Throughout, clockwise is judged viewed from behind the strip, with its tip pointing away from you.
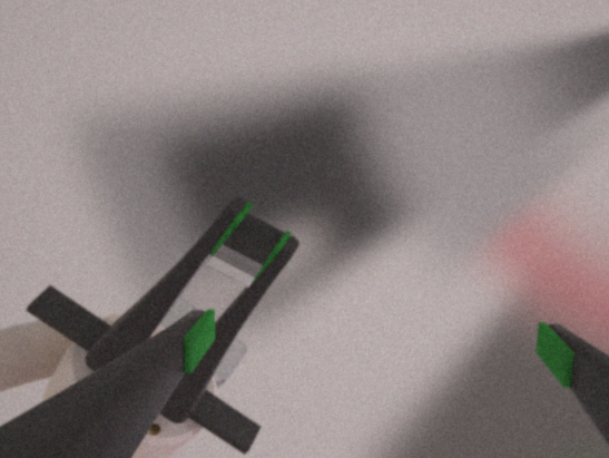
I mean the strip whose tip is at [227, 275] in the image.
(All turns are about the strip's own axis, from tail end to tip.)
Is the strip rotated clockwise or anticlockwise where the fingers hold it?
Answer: Clockwise
